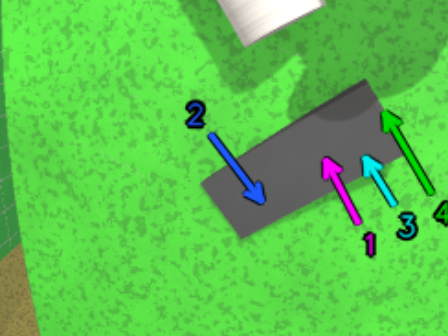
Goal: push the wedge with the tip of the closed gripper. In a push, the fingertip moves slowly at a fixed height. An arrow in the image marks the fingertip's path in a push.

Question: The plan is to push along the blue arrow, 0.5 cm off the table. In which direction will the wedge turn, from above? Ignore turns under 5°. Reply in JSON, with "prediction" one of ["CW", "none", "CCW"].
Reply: {"prediction": "CCW"}
